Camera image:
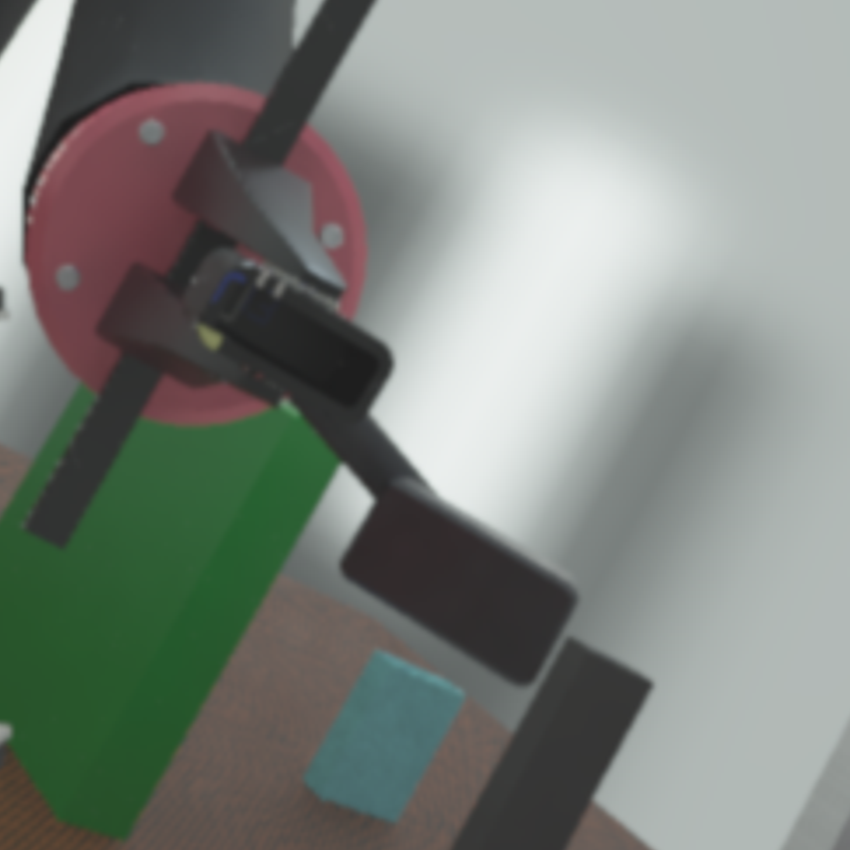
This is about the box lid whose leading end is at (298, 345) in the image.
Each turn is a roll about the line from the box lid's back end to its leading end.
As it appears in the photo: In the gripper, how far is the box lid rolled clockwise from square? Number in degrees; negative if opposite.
1.3
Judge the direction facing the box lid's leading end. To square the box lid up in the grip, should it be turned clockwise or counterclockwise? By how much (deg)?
Counterclockwise, 1.3°
